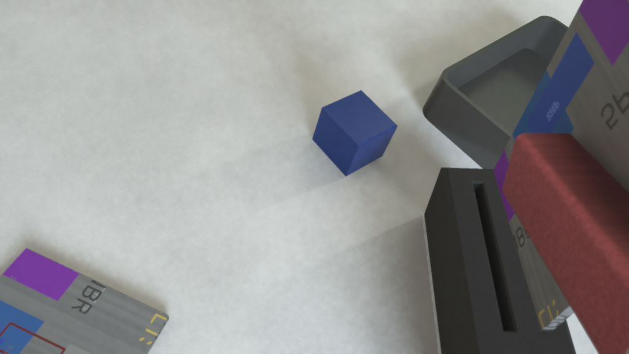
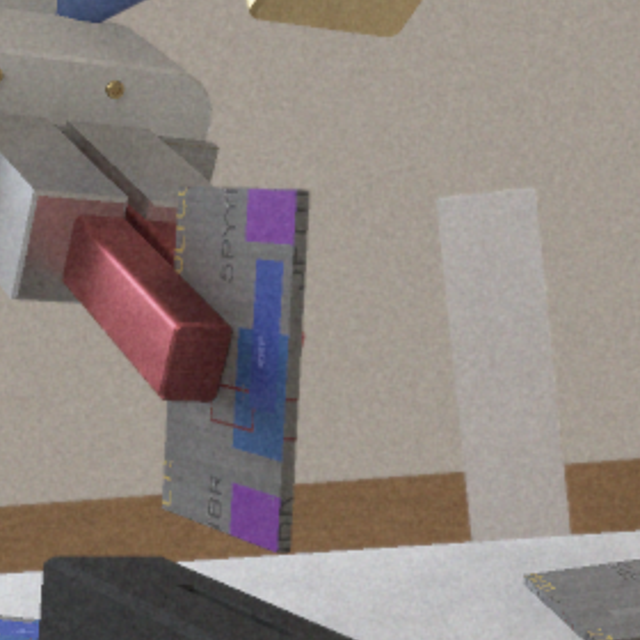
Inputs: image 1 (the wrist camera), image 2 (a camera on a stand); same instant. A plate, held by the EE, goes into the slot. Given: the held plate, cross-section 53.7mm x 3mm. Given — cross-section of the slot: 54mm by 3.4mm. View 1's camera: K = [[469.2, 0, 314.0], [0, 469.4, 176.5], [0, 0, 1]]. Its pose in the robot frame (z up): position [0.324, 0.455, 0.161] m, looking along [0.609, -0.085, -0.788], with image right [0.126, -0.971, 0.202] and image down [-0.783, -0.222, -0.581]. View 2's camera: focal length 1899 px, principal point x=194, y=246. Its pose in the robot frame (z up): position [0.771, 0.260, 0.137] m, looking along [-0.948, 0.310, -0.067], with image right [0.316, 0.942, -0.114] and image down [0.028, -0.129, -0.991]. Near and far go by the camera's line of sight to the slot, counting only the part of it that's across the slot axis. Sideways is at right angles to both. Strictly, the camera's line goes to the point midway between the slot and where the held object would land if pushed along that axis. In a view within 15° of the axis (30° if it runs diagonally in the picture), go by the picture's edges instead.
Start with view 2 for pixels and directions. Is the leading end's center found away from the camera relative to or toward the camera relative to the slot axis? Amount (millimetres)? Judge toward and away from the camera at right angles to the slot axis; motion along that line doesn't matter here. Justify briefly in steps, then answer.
View 2: leading end at x=222, y=529, slot at x=238, y=608
View 1: leading end at x=519, y=241, slot at x=492, y=248
Let g be the gap along the axis, d the offset away from view 2's camera, and s the offset to the right in view 2
s ≈ -4.3 mm
In view 2 it looks 15.7 mm out along the axis: 0.98 g + 0.17 d = 15.7
In view 1 it looks 6.1 mm out along the axis: 0.57 g - 0.81 d - 0.17 s = 6.1
Solving: g = 15.3 mm, d = 4.1 mm
=> Away, 4.1 mm

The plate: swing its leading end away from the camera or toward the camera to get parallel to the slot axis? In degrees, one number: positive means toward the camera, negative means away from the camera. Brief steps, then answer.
If it were straight, the plate would be seen about 82° from end-on
It's seen about 81° from end-on
Its tail end leans 82 - 81 = 1° toward the camera, so its leading end points away from the camera
=> +1

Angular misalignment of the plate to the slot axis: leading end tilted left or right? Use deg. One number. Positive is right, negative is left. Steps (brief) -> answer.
Leading end at x=222, y=529
50 mm back along its center line: x=235, y=287
If it were straight, that would be at x=237, y=287
The difference has a component of 2.3 px left
At about 4.83 px/mm, that's 2.3 / 4.83 = 0.5 mm
Its tail end leans asin(0.5 / 50) = 1° that way, so its leading end points right
=> +1

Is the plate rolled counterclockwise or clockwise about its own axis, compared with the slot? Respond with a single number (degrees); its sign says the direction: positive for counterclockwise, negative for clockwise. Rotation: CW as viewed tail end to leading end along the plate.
+2
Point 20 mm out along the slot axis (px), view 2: x=244, y=510
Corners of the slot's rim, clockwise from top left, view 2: x=178, y=585, x=192, y=585, x=305, y=635, x=289, y=636
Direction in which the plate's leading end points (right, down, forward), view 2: [-0.05, 1.00, 0.02]
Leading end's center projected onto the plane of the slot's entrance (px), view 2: x=217, y=603
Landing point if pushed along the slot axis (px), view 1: x=502, y=264

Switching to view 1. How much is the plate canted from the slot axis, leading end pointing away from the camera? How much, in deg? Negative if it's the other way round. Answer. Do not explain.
-2

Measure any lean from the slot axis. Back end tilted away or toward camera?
away
